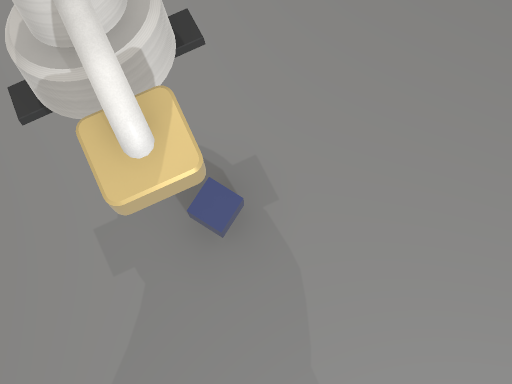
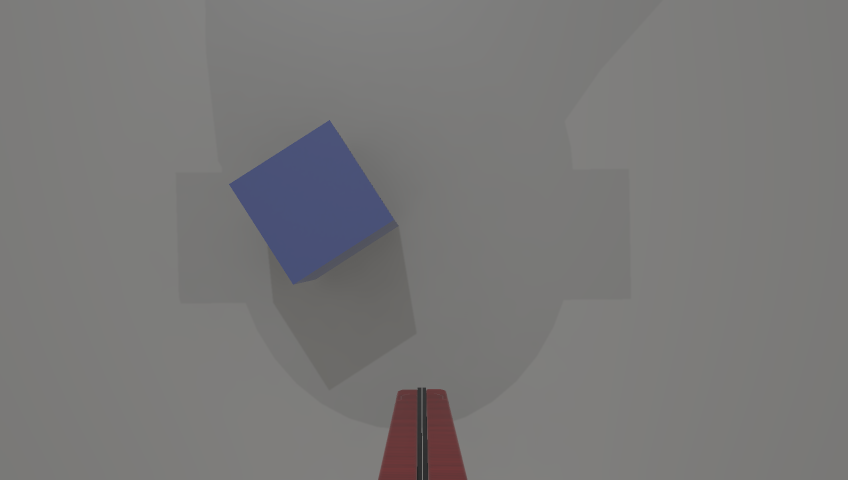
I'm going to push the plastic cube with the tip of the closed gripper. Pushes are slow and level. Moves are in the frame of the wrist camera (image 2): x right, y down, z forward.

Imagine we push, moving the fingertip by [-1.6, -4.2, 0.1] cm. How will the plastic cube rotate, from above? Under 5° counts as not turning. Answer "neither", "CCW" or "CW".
CCW
